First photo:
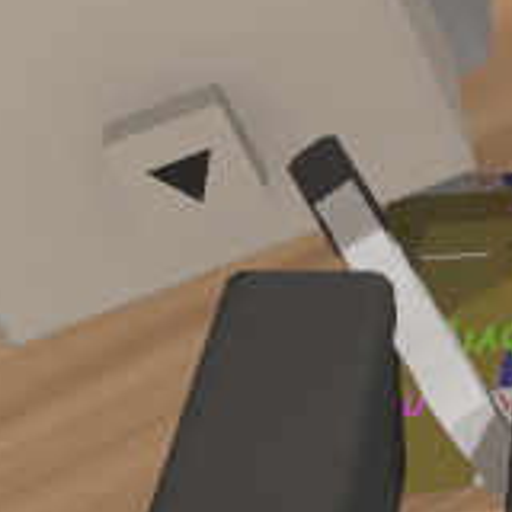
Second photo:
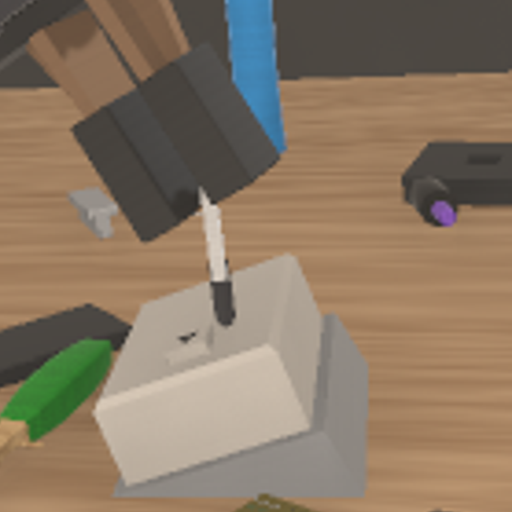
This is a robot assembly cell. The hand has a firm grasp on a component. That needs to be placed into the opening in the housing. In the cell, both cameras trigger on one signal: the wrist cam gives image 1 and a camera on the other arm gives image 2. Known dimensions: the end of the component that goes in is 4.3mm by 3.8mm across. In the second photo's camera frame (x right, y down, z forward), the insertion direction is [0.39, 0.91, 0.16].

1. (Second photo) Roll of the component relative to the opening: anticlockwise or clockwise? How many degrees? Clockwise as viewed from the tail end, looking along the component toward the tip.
7° anticlockwise

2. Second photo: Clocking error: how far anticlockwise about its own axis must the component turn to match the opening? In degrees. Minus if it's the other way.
-7

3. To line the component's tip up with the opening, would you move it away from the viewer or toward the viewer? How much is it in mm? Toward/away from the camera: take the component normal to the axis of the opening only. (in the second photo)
4.6 mm away

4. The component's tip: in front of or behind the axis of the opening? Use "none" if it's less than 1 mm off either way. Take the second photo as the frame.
In front

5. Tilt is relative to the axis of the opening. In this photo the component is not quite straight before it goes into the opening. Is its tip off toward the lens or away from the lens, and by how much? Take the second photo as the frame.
Away from the lens, 3°

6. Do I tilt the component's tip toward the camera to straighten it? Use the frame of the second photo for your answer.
Yes.

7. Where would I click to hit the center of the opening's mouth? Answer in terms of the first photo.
(186, 174)

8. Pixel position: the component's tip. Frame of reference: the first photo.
(313, 153)

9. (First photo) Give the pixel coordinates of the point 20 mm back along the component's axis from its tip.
(397, 293)

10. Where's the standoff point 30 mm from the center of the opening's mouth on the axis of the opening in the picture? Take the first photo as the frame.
(181, 478)

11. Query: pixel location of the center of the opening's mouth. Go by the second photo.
(187, 337)

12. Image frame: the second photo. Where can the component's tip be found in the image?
(226, 325)

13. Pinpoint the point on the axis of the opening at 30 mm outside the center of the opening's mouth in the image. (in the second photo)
(131, 212)

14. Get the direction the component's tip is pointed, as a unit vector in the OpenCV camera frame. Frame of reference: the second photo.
[0.14, 0.97, 0.19]

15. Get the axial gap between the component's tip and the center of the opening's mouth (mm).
0.5

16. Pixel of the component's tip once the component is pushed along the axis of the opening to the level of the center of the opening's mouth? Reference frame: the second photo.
(227, 327)

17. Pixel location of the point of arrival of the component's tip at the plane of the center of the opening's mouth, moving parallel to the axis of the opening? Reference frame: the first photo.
(312, 149)
